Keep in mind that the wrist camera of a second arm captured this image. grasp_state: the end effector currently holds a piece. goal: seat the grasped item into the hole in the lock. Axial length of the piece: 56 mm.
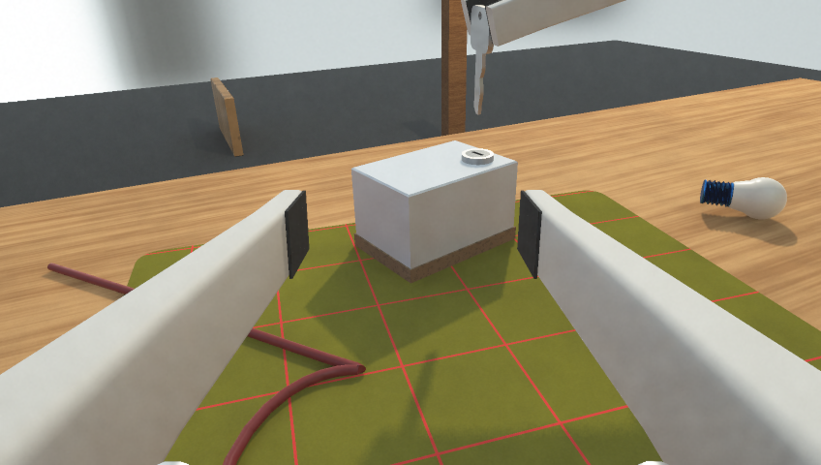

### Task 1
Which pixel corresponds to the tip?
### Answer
[478, 113]
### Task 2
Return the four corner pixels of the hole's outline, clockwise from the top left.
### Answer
[471, 152], [473, 151], [484, 154], [481, 155]
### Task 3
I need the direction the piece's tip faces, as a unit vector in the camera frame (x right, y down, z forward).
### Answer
[0.02, 0.87, 0.49]
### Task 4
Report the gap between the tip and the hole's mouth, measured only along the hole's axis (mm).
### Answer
25 mm
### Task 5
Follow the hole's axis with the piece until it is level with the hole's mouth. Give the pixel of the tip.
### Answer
[477, 156]
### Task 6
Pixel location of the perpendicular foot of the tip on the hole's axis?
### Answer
[478, 111]
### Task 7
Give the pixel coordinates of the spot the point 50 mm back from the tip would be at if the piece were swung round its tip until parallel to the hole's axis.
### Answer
[481, 18]
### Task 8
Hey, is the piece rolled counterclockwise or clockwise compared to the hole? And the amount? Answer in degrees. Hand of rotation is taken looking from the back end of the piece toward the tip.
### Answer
Hard to tell from this view: probably between 23 deg clockwise and 8 deg counterclockwise. I'd look again from closer, or from another side.
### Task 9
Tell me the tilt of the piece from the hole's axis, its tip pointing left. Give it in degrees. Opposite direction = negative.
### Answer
1
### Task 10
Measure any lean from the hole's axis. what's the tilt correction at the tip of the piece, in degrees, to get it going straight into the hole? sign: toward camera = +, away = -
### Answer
+3°
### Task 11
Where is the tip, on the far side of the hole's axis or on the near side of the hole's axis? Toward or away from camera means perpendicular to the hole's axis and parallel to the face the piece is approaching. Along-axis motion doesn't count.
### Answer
Near side
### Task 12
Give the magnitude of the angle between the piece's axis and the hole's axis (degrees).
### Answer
3 deg
